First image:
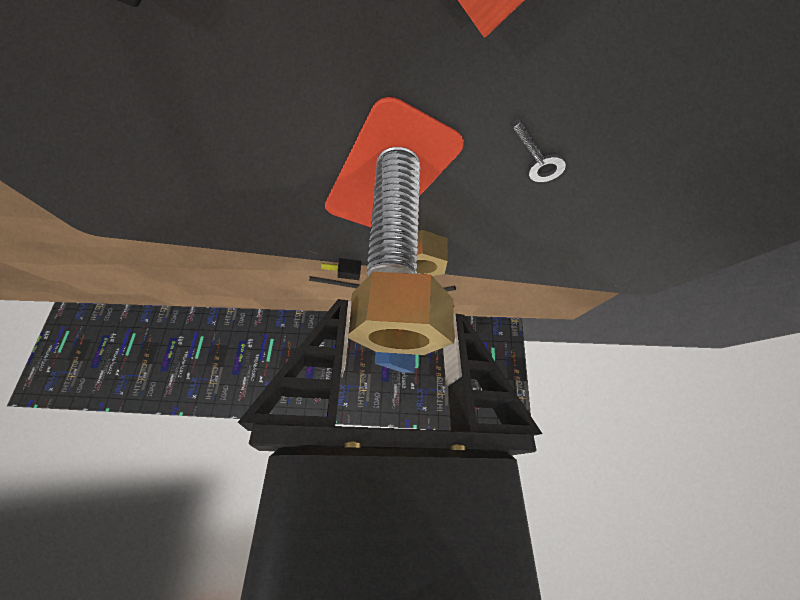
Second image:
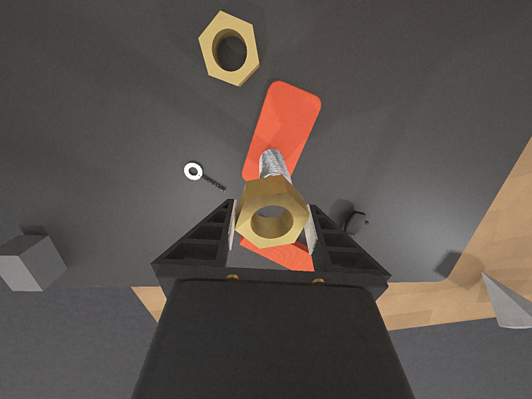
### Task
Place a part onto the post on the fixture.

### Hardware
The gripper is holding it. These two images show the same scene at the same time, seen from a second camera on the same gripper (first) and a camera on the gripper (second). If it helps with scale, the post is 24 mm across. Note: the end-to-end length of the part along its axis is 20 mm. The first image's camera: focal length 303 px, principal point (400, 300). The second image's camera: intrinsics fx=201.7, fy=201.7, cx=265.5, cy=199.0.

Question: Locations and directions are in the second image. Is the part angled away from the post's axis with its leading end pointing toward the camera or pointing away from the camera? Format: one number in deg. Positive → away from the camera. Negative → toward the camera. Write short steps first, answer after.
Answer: If it were straight, the part would be seen about 29° from end-on
It's seen about 35° from end-on
Its rear end leans 35 - 29 = 6° away from the camera, so its leading end points toward the camera
So: -6
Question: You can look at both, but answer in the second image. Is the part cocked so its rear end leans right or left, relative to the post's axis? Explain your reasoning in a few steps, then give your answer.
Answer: Leading end at (269, 202)
20 mm back along its center line: (271, 222)
If it were straight, that would be at (270, 219)
The difference has a component of 1.1 px right
At about 1.74 px/mm, that's 1.1 / 1.74 = 0.6 mm
Its rear end leans asin(0.6 / 20) = 2° that way, so its leading end points left
So: Right
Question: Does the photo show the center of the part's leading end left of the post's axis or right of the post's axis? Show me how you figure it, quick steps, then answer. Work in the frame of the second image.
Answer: Leading end at (269, 202), post at (275, 188)
Gap along the axis ≈ 10.6 mm
Pushed straight on, it lands at (268, 195)
Its miss has a component of 7.7 px left
Scale that way ≈ 1.43 px/mm
Offset = 7.7 / 1.43 = 5.4 mm
So: Left
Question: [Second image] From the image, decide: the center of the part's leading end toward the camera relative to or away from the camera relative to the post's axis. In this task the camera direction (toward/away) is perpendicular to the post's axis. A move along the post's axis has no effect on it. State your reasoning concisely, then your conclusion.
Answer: The second image: leading end at (269, 202), post at (275, 188)
The first image: leading end at (402, 295), post at (391, 277)
Let g be the gap along the axis, d the offset away from the second image's camera, and s the offset to the right in the second image
s ≈ -5.4 mm
In the second image it looks 8.7 mm out along the axis: 0.42 g + 0.91 d + 0.04 s = 8.7
In the first image it looks 7.6 mm out along the axis: 0.91 g - 0.41 d = 7.6
Solving: g = 10.6 mm, d = 4.9 mm
So: Away
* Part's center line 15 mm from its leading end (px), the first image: (399, 327)
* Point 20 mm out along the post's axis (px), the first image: (388, 318)
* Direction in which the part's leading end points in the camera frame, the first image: [0.07, -0.90, 0.44]
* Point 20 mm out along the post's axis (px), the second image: (277, 202)
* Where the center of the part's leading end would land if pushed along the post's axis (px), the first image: (403, 273)
